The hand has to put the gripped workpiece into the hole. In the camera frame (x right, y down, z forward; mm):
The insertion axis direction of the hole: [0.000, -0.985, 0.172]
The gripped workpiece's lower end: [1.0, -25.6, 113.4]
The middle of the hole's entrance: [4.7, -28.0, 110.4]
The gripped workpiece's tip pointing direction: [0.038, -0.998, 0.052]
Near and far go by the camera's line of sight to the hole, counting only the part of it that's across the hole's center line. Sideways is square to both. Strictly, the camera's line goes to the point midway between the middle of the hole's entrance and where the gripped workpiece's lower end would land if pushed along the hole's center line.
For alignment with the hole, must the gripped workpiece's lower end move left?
No
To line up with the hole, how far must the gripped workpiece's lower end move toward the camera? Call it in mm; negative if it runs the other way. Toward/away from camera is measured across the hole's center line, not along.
3
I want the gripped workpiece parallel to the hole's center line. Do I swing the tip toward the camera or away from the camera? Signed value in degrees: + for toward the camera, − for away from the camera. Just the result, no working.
-7
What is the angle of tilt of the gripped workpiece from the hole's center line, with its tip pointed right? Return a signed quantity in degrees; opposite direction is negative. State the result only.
2
